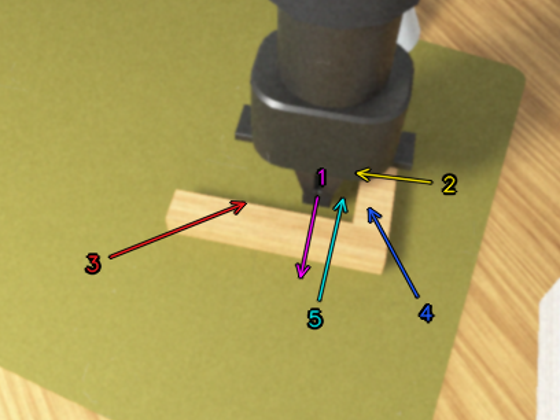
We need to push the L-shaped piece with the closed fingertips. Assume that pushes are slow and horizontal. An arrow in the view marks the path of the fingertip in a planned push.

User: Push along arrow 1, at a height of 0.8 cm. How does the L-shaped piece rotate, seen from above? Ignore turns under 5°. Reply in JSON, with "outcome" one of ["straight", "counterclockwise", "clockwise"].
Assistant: {"outcome": "straight"}
